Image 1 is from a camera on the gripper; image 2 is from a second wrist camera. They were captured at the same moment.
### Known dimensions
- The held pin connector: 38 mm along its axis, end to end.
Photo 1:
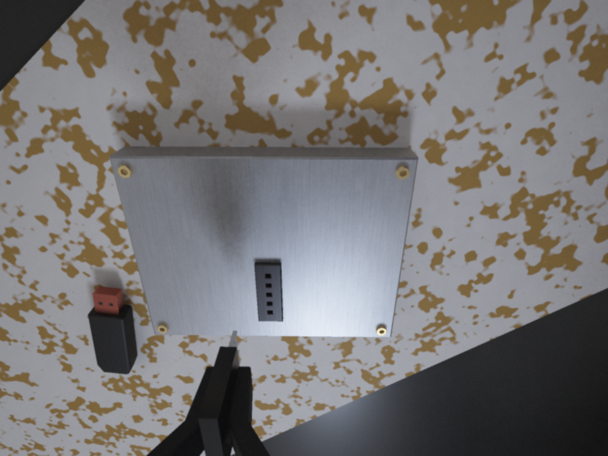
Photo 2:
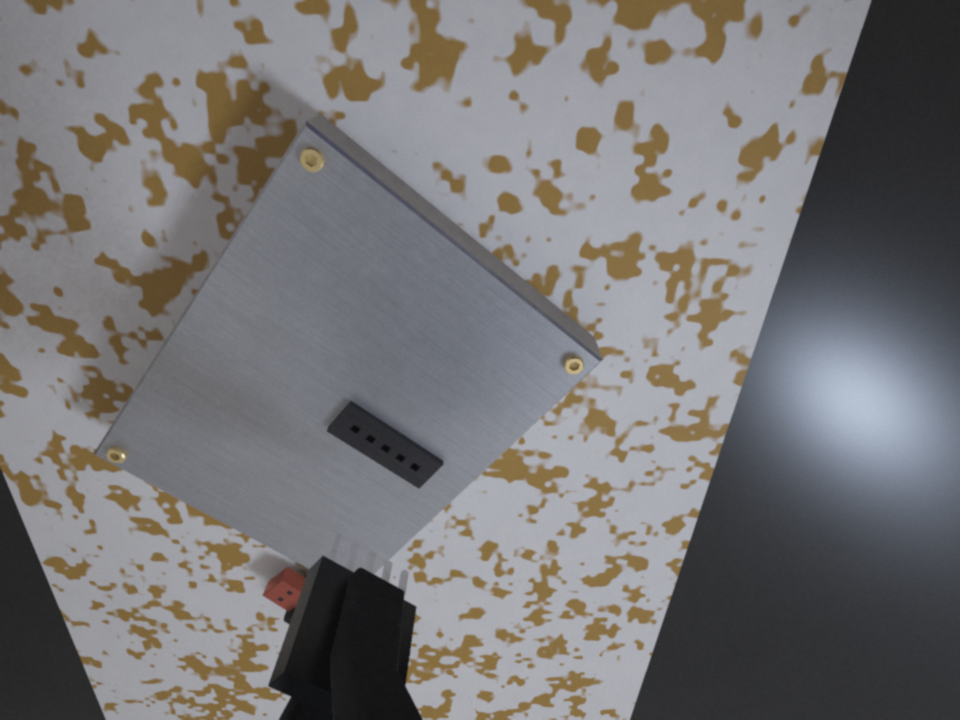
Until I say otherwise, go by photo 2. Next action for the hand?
Move the held pin connector 2.9 mm left and 12.8 mm to the near side. Then guide it straight in.
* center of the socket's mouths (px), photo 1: (269, 294)
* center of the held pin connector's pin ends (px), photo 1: (237, 351)
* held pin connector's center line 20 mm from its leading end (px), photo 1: (226, 395)
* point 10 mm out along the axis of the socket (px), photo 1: (266, 309)
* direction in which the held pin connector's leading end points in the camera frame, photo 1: [0.04, -0.47, 0.88]
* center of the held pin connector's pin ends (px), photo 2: (372, 553)
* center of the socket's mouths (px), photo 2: (385, 449)
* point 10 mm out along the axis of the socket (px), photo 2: (379, 472)
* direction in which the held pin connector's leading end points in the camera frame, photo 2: [0.02, -0.49, 0.87]
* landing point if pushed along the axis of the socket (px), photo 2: (387, 485)
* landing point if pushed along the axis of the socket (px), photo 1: (247, 308)

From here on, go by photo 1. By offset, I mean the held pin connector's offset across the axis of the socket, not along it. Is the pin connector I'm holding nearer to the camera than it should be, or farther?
It's farther than it should be.
